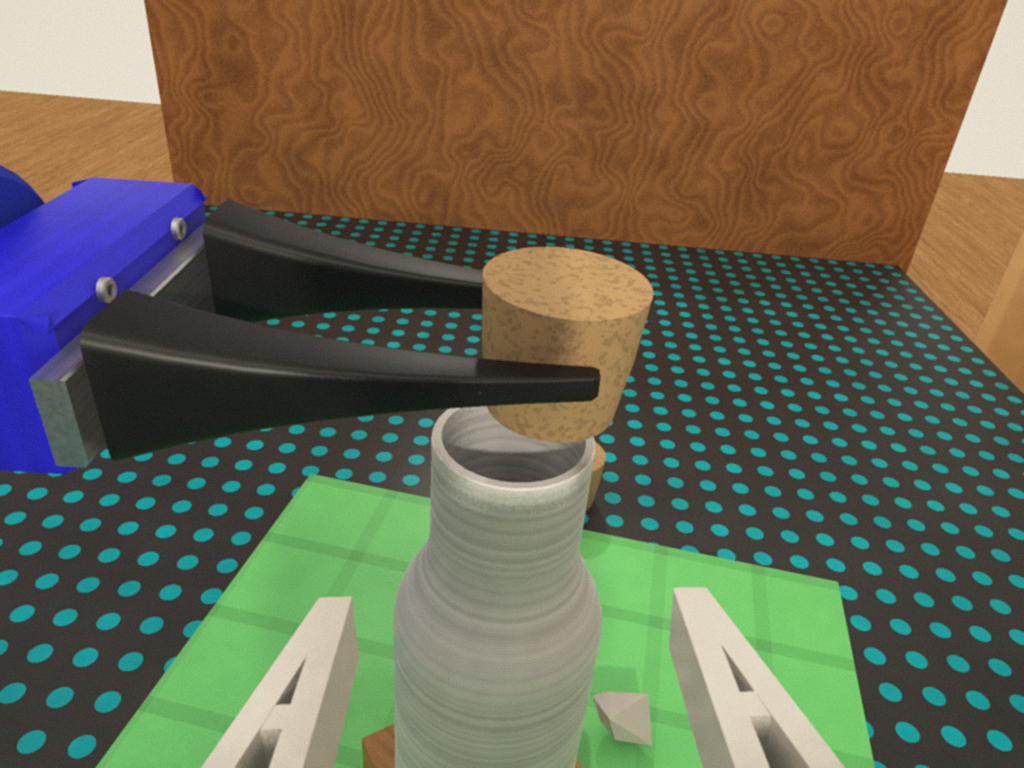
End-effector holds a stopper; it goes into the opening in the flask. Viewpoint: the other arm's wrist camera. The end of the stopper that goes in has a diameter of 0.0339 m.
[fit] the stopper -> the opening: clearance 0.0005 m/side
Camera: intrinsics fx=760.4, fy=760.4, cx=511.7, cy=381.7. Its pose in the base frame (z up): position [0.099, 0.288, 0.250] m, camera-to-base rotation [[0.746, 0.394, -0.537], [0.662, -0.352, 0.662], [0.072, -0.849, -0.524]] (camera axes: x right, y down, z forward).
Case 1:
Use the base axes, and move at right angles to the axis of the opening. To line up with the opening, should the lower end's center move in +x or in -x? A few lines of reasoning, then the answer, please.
Move right ≈ -7.6 mm, along [0.80, 0.60, 0.00]
Move away from the camera ≈ 1.0 mm, along [-0.60, 0.80, 0.00]
x: -7.6 × 0.8 + 1.0 × -0.6 = -6.7 mm
So: -x
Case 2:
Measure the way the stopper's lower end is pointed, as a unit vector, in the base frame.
[-0.03, -0.01, -1.00]
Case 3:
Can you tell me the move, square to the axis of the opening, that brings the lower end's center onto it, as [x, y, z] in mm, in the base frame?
[-6.7, -3.8, 0.0]
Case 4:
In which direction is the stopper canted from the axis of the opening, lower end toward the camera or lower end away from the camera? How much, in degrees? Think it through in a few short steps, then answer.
If it were straight, the stopper would be seen about 57° from end-on
It's seen about 57° from end-on
Its rear end leans 57 - 57 = 0°
So: 0 degrees
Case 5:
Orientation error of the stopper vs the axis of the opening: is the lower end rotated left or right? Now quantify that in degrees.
Left, 1 degree
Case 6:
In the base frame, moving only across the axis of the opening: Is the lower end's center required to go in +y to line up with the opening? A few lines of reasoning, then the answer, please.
Move right ≈ -7.6 mm, along [0.80, 0.60, 0.00]
Move away from the camera ≈ 1.0 mm, along [-0.60, 0.80, 0.00]
y: -7.6 × 0.6 + 1.0 × 0.8 = -3.8 mm
So: No
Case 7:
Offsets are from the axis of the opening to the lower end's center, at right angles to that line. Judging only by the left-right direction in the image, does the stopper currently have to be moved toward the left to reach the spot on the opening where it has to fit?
Yes
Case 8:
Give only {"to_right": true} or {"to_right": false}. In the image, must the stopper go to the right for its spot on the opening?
{"to_right": false}
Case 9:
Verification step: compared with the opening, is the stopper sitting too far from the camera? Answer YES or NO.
NO
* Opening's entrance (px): (513, 436)
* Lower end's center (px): (549, 403)
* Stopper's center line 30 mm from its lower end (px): (567, 286)
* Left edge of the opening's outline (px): (442, 428)
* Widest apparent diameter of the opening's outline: 144 px
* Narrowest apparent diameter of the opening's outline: 84 px
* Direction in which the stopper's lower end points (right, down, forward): [-0.10, 0.84, 0.53]
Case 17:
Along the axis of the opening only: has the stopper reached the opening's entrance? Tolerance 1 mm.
No
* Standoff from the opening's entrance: 11.1 mm
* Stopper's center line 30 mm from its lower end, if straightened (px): (563, 285)
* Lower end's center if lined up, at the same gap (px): (517, 397)
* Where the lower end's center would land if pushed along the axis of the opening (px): (545, 442)
